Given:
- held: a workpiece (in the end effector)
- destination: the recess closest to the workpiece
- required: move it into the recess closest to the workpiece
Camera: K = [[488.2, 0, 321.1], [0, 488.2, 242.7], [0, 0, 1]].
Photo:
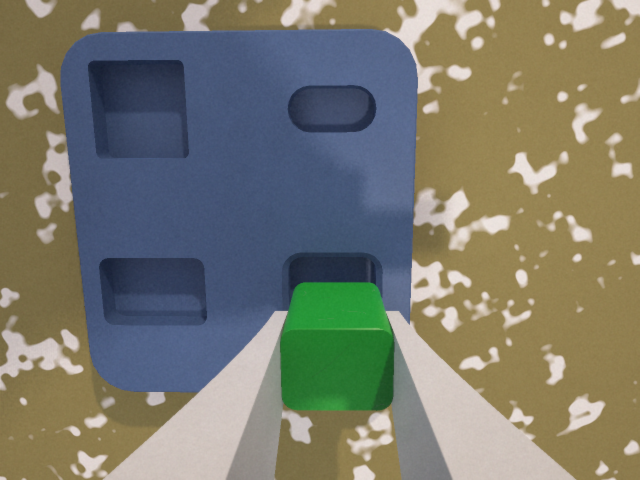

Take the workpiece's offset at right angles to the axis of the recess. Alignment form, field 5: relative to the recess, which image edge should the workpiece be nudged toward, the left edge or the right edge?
Left edge
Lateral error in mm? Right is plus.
1.2 mm
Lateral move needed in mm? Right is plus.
-1.2 mm
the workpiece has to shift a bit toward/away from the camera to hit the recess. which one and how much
toward, 3.8 mm
